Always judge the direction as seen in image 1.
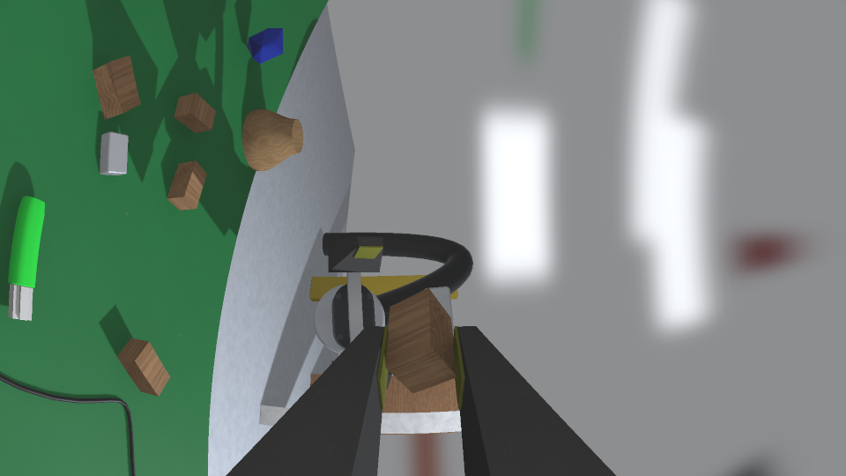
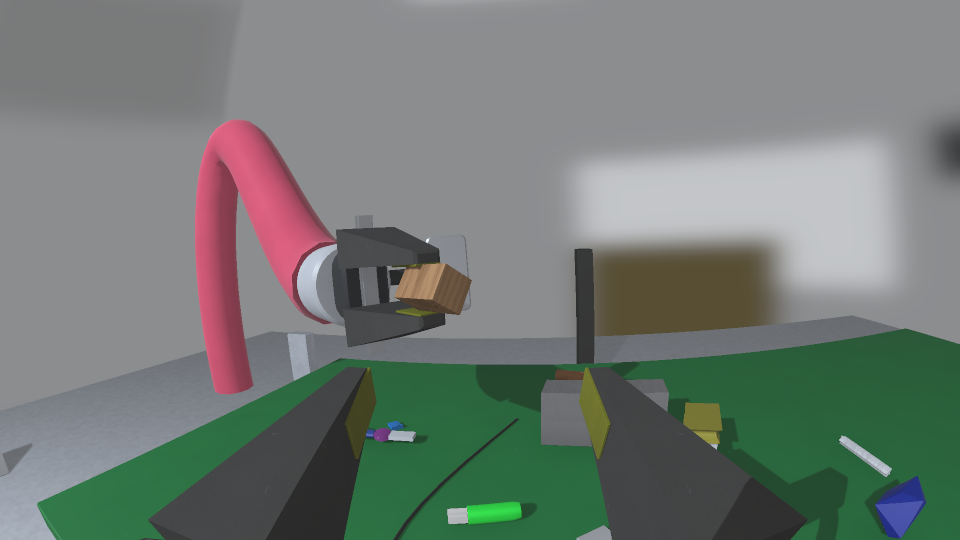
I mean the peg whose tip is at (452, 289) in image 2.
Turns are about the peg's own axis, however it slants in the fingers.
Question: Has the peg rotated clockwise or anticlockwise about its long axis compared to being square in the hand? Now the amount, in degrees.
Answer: 32 degrees anticlockwise
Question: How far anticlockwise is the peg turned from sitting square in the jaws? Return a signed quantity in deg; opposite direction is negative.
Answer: 32
